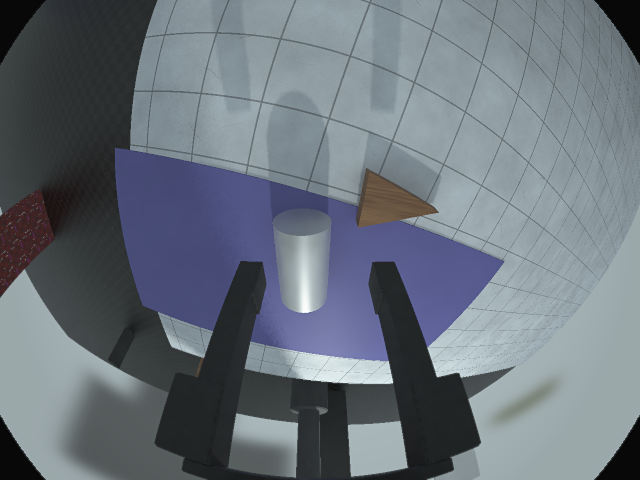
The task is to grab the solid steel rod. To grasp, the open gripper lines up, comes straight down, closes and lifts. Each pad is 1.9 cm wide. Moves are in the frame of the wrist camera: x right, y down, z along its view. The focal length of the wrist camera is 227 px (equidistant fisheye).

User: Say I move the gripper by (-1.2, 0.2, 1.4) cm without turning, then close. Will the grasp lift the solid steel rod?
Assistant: No.

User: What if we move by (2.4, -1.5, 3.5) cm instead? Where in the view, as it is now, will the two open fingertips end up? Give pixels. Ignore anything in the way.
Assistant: (304, 247) and (389, 247)

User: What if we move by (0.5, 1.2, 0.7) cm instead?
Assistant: (275, 289) and (374, 289)

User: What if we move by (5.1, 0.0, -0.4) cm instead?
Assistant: (343, 274) and (440, 271)
